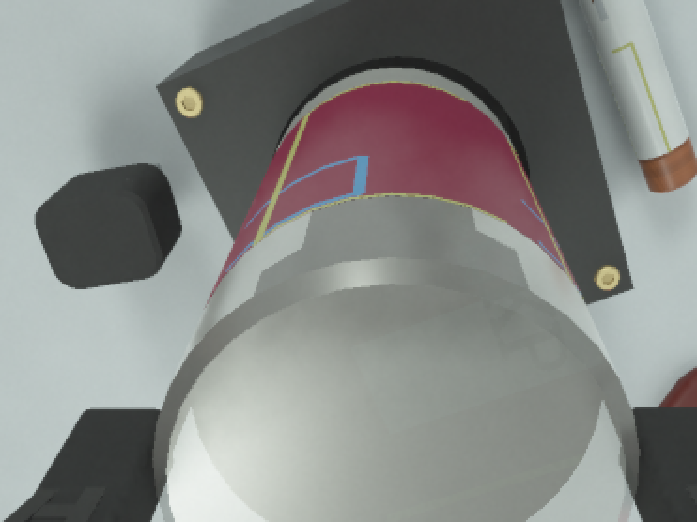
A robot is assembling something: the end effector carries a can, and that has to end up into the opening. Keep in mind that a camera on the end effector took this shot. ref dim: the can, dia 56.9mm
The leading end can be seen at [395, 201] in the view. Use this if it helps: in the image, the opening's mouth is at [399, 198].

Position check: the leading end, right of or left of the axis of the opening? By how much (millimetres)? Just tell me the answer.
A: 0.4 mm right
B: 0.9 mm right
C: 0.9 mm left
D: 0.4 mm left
C
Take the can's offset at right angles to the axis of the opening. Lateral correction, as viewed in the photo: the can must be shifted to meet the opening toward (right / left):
Right
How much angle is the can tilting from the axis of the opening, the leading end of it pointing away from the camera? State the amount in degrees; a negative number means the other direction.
0
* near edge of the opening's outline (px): [398, 56]
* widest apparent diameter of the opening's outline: 263 px
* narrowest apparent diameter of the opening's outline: 260 px
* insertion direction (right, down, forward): [0.00, -0.55, 0.84]
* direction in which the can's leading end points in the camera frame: [0.00, -0.55, 0.84]
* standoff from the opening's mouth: 2.5 mm
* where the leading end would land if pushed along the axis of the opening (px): [395, 198]
